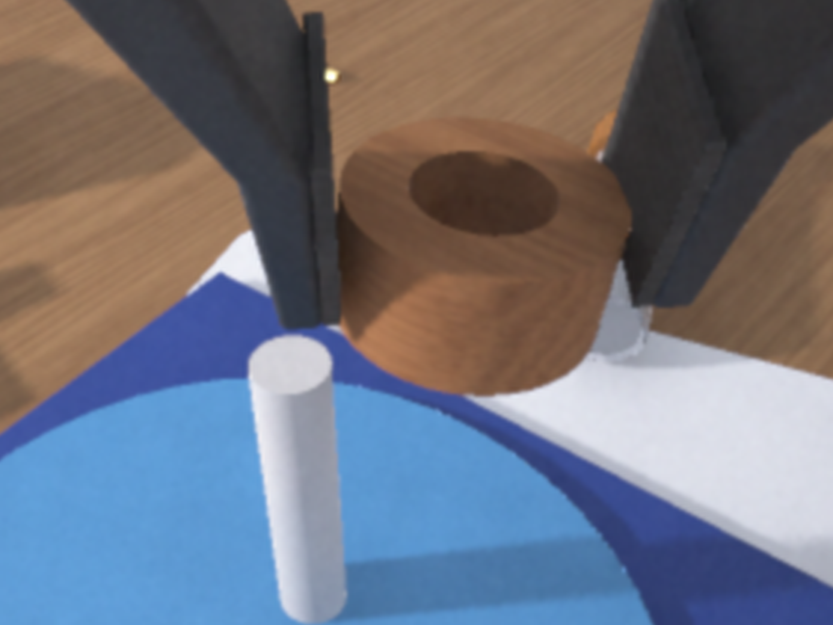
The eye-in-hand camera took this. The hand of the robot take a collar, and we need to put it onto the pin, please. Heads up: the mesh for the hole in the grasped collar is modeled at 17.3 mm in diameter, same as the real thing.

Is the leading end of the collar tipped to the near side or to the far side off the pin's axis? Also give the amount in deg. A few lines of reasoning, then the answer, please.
Leading end at [462, 303]
10 mm back along its center line: [474, 240]
If it were straight, that would be at [465, 240]
The difference has a component of 0.5 px to the far side
At about 5.15 px/mm, that's 0.5 / 5.15 = 0.1 mm
Its back end leans asin(0.1 / 10) = 1° that way, so its leading end points to the near side
Answer: near side, 1°

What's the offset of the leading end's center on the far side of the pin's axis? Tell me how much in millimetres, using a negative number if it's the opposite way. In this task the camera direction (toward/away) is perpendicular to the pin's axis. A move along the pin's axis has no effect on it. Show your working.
Leading end at [462, 303], pin at [289, 364]
Gap along the axis ≈ 25.4 mm
Pushed straight on, it lands at [455, 438]
Its miss has a component of 78.1 px to the near side
Scale that way ≈ 4.84 px/mm
Offset = 78.1 / 4.84 = 16.1 mm
Answer: -16.1

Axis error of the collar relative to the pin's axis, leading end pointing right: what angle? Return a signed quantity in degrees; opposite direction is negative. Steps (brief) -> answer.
Leading end at [462, 303]
10 mm back along its center line: [474, 240]
If it were straight, that would be at [465, 240]
The difference has a component of 8.8 px right
At about 8.48 px/mm, that's 8.8 / 8.48 = 1.0 mm
Its back end leans asin(1.0 / 10) = 6° that way, so its leading end points left
Answer: -6
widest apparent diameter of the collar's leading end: 268 px
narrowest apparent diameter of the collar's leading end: 167 px
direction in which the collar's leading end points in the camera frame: [-0.02, 0.75, 0.66]
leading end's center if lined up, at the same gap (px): [276, 234]
